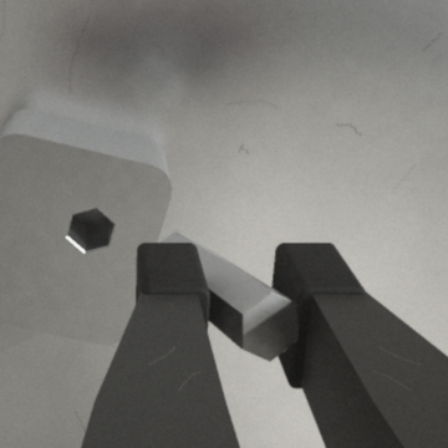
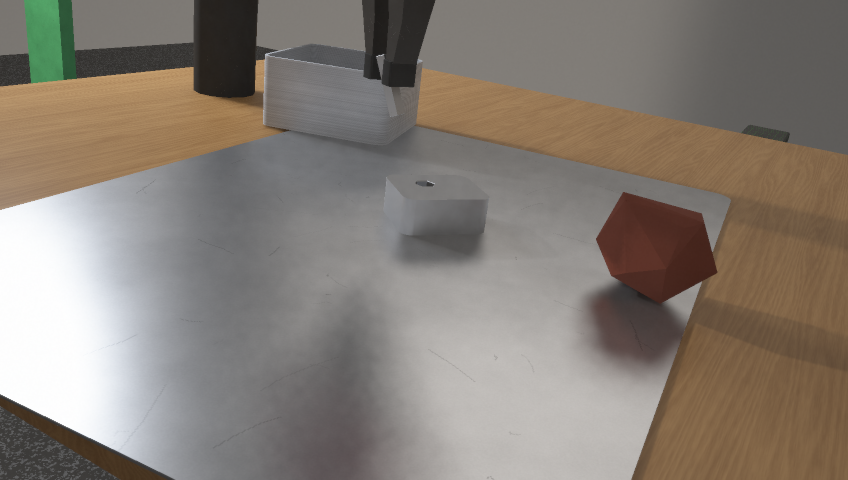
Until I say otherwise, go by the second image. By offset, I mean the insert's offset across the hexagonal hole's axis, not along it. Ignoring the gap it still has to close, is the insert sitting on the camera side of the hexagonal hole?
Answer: No
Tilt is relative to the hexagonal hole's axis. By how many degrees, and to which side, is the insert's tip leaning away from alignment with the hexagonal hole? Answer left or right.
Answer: 19 degrees, right
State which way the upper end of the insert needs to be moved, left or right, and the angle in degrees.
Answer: Right, 19 degrees
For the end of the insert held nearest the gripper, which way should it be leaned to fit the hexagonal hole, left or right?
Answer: right
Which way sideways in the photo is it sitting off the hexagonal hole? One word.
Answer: left
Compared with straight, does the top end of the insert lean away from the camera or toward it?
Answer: away
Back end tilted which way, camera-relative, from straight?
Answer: Away from the camera.
